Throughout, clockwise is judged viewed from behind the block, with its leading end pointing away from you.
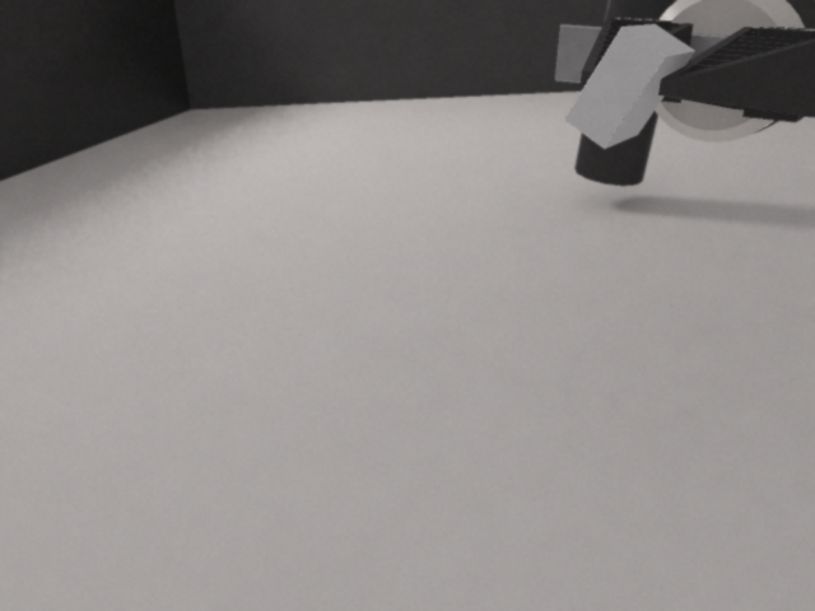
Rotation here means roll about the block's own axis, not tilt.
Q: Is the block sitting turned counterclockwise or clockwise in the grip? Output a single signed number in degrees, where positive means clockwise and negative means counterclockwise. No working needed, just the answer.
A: -27.3
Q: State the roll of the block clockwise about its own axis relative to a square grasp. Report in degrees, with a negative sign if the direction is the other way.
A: -27.3
